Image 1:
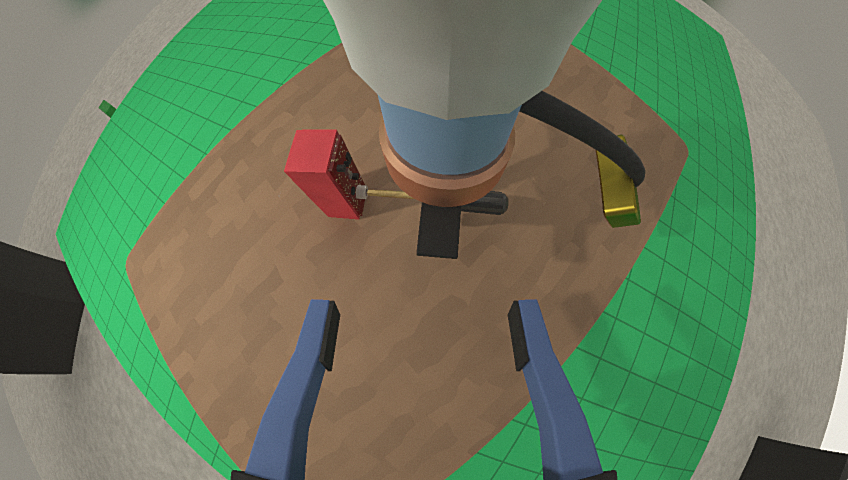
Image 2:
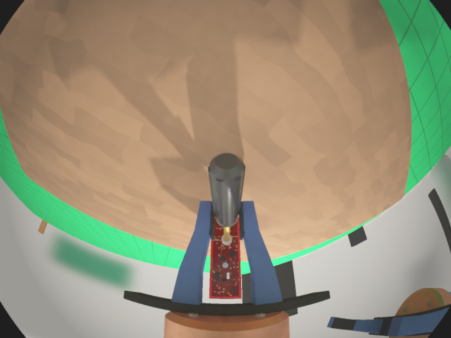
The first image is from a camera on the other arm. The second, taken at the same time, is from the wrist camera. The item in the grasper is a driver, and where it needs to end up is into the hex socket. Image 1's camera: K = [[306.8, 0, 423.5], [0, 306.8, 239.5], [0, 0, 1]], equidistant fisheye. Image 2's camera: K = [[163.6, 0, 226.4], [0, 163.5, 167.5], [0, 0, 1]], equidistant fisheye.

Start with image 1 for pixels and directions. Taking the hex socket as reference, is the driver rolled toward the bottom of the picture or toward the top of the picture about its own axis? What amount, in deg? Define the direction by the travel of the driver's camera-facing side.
Can't tell exactly from this view: probably between 40 degrees up and 8 degrees down. I'd look again from closer, or from another side.
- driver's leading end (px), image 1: (367, 192)
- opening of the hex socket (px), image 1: (366, 192)
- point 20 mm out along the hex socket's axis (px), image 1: (389, 194)
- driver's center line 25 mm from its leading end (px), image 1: (396, 194)
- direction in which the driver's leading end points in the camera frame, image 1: [-0.99, -0.09, 0.05]
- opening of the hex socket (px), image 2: (226, 238)
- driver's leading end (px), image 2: (226, 238)
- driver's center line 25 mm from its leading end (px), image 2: (226, 230)
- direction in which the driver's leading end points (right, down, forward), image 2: [0.00, 0.68, 0.73]
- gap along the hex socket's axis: 1.1 mm
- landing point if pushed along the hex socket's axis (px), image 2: (226, 238)
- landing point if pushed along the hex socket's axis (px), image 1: (366, 192)
